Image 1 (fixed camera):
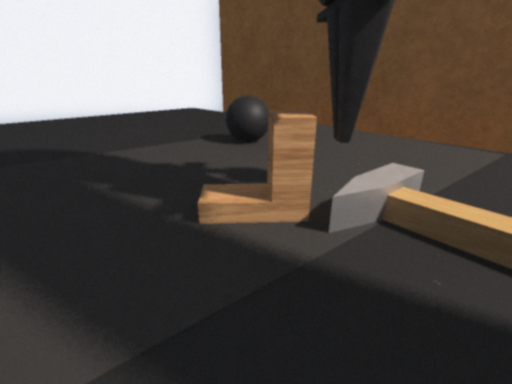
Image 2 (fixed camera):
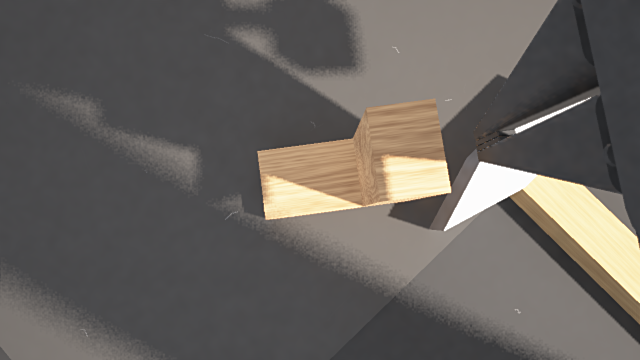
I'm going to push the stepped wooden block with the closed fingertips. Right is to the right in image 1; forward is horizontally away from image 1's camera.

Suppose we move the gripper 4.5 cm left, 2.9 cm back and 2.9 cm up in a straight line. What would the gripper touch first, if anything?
The stepped wooden block
